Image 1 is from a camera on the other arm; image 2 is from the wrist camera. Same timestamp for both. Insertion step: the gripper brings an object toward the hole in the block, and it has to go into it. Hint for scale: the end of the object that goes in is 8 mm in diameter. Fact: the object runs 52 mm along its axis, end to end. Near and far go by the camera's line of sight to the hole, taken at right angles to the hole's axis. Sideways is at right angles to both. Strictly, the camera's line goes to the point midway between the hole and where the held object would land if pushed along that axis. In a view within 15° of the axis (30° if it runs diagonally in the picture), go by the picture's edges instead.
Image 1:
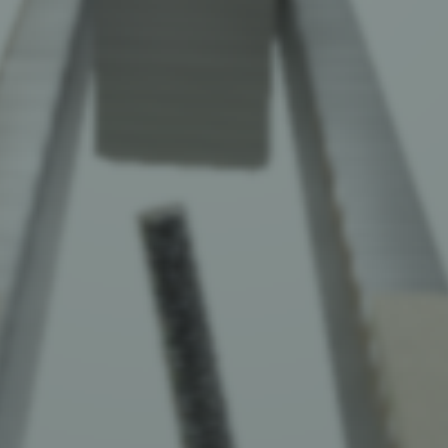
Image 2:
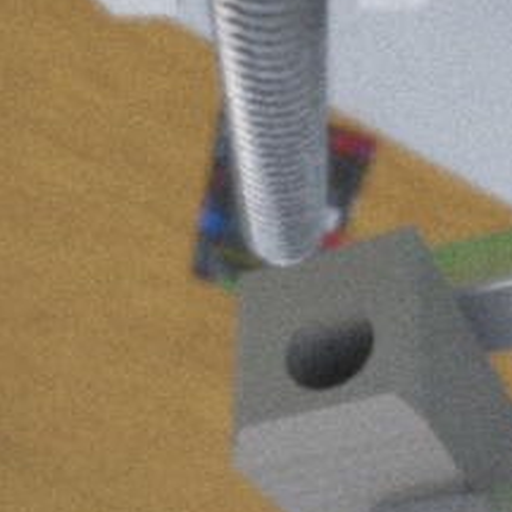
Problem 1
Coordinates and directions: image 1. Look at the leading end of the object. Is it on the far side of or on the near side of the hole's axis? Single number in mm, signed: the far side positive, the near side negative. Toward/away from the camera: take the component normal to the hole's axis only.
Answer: +0.4

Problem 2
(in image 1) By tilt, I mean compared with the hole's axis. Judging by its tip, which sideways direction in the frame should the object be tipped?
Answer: Right

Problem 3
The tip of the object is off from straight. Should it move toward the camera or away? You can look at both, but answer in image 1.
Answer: toward

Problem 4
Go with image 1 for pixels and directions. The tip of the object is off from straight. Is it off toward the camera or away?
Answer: away
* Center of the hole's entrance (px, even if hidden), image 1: [206, 143]
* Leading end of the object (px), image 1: [160, 209]
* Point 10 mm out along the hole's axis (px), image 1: [205, 205]
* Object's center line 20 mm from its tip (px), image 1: [189, 353]
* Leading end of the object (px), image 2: [284, 228]
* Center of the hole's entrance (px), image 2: [329, 348]
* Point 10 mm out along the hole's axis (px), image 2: [285, 291]
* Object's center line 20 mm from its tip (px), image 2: [276, 114]
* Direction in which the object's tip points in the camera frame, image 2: [0.02, 0.24, 0.97]
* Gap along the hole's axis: 11.0 mm
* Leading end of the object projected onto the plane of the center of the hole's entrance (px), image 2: [330, 294]
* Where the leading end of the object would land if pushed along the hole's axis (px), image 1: [160, 141]

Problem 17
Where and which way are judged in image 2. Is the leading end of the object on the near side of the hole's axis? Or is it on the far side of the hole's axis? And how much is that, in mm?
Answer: 5.7 mm to the far side

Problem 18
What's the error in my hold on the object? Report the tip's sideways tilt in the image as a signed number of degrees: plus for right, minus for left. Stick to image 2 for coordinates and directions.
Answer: -13°

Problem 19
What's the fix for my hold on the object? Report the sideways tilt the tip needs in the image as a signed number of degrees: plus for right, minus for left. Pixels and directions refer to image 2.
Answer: 13°

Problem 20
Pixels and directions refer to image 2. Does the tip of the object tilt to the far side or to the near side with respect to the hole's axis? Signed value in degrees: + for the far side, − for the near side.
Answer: +25

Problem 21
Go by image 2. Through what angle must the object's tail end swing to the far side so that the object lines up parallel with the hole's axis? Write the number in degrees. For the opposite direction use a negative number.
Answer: +25
